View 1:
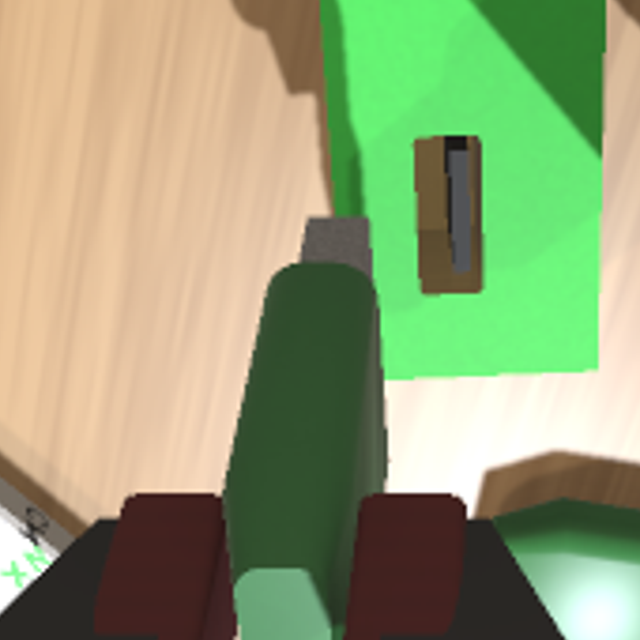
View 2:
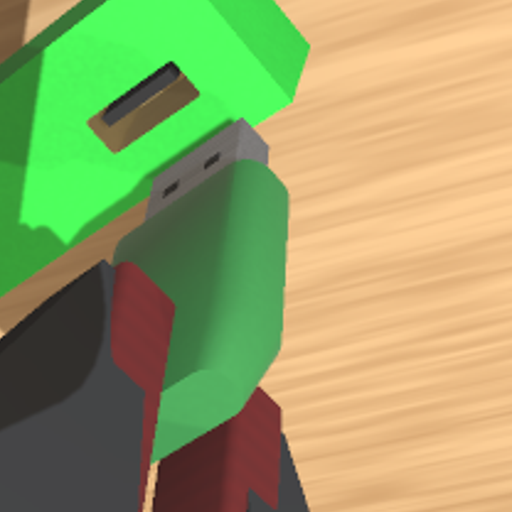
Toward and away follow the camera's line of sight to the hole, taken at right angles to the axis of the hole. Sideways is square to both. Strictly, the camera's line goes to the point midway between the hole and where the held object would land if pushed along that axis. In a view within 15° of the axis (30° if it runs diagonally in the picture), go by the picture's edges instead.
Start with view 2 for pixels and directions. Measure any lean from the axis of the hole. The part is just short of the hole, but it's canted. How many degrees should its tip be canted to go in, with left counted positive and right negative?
-6.2°

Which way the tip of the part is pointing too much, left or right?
It points too much to the left.

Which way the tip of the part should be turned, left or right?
It should be turned to the right.

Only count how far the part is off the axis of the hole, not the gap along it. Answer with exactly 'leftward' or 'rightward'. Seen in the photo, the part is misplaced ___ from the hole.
rightward
